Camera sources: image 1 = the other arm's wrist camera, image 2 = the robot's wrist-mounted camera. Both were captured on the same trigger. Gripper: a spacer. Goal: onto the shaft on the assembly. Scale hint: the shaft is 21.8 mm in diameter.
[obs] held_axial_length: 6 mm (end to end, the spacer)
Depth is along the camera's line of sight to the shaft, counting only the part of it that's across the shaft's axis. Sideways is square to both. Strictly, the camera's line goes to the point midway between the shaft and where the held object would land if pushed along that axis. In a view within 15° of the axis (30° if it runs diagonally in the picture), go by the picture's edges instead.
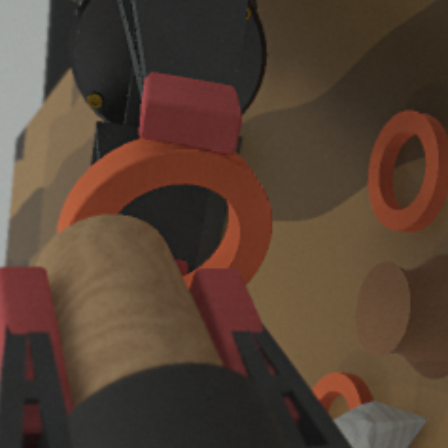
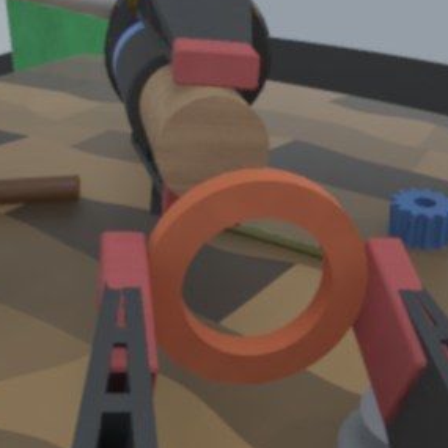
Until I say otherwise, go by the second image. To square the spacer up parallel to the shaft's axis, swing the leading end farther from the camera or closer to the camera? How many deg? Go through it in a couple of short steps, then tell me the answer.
If it were straight, the spacer would be seen about 31° from end-on
It's seen about 30° from end-on
Its back end leans 31 - 30 = 1° closer to the camera, so its leading end points farther from the camera
=> 1° closer
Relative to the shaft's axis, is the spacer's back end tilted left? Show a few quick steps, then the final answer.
Leading end at (251, 273)
10 mm back along its center line: (262, 301)
If it were straight, that would be at (265, 302)
The difference has a component of 2.0 px left
At about 6.07 px/mm, that's 2.0 / 6.07 = 0.3 mm
Its back end leans asin(0.3 / 10) = 2° that way, so its leading end points right
=> Yes
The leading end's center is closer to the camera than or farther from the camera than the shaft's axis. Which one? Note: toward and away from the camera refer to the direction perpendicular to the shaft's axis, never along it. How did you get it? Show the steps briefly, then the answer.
The second image: leading end at (251, 273), shaft at (213, 152)
The first image: leading end at (170, 247), shaft at (103, 275)
Let g be the gap along the axis, d the offset away from the second image's camera, and s the offset to the right in the second image
s ≈ -4.3 mm
In the second image it looks 21.8 mm out along the axis: 0.36 g + 0.93 d + 0.04 s = 21.8
In the first image it looks 0.7 mm out along the axis: 0.61 g - 0.66 d - 0.44 s = 0.7
Solving: g = 16.6 mm, d = 17.2 mm
=> Farther
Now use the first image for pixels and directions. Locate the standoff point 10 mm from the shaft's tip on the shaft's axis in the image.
(91, 239)
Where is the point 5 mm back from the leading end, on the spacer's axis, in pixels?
(163, 231)
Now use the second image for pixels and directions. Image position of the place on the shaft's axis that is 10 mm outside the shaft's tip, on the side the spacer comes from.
(224, 169)
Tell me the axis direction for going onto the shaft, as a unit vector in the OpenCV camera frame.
[-0.01, -0.43, 0.90]
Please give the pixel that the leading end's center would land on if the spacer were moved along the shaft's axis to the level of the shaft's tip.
(232, 234)
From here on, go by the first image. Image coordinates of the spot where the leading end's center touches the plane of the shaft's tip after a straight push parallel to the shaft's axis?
(197, 303)
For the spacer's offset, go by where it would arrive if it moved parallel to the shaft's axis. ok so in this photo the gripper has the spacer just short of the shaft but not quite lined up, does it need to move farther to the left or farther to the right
farther to the left
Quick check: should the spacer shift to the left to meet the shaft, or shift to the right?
It should shift to the left.
